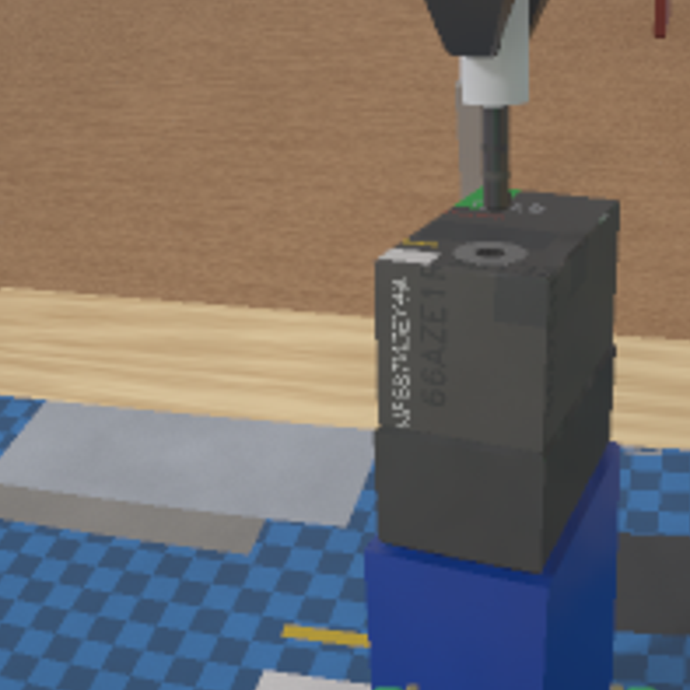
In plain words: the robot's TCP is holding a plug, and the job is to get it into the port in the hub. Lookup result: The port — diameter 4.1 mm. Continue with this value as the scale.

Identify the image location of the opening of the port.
(490, 252)
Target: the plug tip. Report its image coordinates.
(496, 209)
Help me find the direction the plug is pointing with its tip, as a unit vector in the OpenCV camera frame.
[0.01, 0.94, 0.34]
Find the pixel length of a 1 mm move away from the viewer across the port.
2.4
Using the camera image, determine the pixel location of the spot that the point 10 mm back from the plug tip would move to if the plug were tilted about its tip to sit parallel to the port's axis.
(498, 132)
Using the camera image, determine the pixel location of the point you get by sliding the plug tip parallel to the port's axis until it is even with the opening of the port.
(496, 247)
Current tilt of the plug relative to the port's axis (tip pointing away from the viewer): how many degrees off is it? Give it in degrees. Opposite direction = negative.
0
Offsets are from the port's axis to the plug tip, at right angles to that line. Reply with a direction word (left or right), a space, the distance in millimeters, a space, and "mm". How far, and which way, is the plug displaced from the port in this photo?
right 0.7 mm
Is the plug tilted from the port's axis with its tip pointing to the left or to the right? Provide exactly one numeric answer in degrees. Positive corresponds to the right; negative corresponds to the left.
2
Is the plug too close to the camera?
No.
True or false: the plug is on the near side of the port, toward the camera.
False
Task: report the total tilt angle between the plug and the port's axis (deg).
2°
